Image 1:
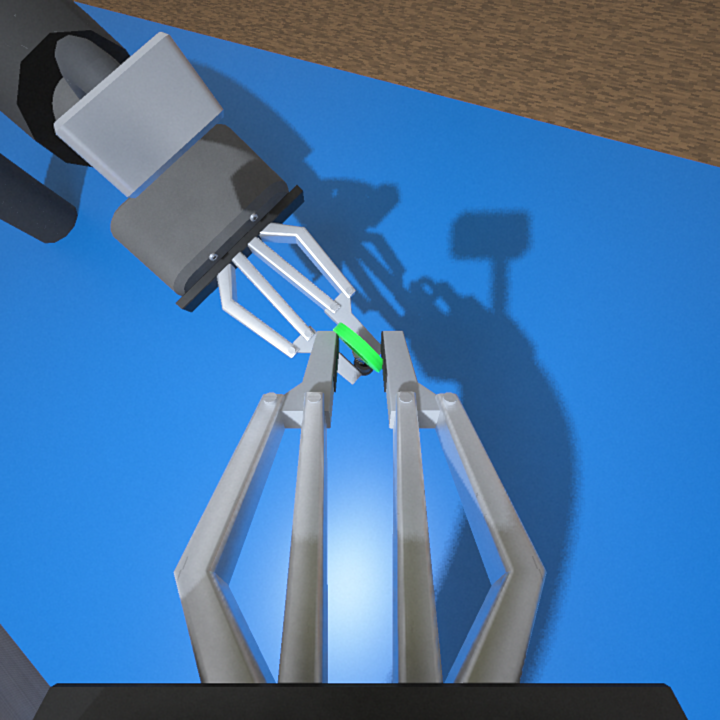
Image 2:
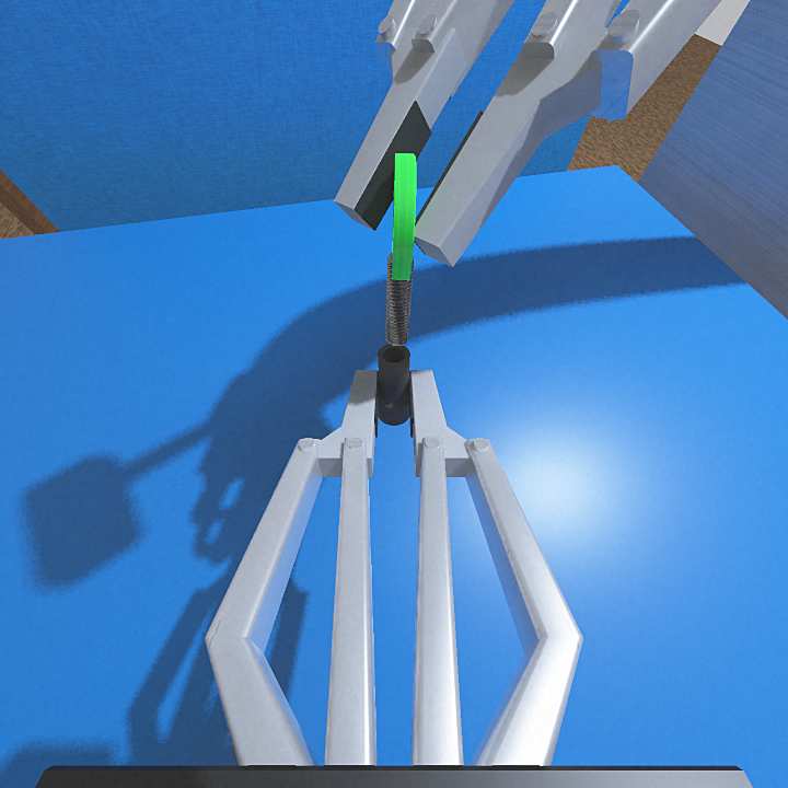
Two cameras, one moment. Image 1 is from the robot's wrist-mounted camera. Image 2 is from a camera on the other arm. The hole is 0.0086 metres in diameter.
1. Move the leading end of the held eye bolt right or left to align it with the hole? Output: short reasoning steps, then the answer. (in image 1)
Tip at (361, 357), hole at (364, 360)
Gap along the axis ≈ 8.7 mm
Pushed straight in, it lands at (361, 359)
Its miss has a component of 3.6 px left
Scale that way ≈ 1.59 px/mm
Offset = 3.6 / 1.59 = 2.3 mm
Final answer: right
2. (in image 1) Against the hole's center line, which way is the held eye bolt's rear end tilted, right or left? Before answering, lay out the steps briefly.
Tip at (361, 357)
50 mm back along its center line: (358, 344)
If it were straight, that would be at (361, 342)
The difference has a component of 3.3 px left
At about 2.32 px/mm, that's 3.3 / 2.32 = 1.4 mm
Its rear end leans asin(1.4 / 50) = 2° that way, so its tip points right
Final answer: left
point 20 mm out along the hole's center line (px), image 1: (365, 356)
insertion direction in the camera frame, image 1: [0.00, 0.12, 0.99]
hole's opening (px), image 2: (393, 353)
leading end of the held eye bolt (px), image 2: (396, 339)
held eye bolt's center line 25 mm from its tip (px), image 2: (399, 274)
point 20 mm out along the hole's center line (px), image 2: (393, 308)
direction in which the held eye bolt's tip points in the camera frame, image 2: [-0.03, 0.65, 0.76]
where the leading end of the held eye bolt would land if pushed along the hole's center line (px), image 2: (396, 357)
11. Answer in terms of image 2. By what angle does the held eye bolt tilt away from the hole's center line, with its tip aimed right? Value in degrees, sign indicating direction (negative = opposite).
-2
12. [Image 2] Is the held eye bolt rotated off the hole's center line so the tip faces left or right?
left
